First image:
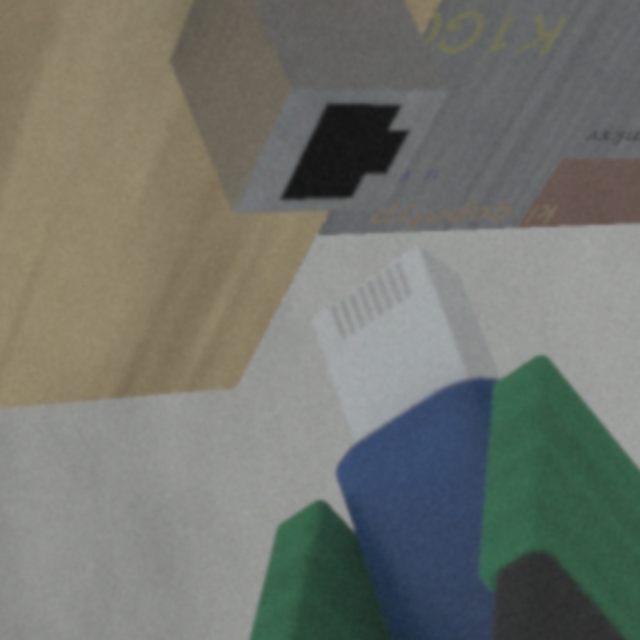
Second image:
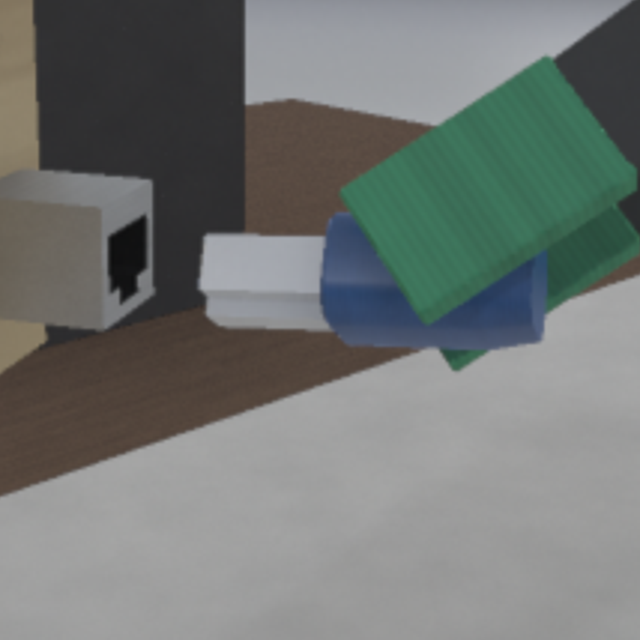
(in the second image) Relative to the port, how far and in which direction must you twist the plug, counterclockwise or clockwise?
Twist it 32.3° counterclockwise.

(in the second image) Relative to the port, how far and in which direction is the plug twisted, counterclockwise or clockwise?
It's twisted 32.3° clockwise.

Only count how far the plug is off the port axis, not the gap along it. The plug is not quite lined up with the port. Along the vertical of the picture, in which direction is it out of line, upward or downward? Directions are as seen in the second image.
Downward

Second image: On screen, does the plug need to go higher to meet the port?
Yes

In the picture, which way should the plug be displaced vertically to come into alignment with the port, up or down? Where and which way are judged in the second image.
Up

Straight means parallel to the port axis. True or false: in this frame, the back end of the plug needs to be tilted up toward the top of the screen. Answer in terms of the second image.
False

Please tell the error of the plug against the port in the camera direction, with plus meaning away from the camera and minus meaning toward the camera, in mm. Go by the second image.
-3 mm

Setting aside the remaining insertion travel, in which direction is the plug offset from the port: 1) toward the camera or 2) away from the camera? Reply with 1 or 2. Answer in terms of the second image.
1

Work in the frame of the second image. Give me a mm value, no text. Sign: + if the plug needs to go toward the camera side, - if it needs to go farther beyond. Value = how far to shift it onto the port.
-3
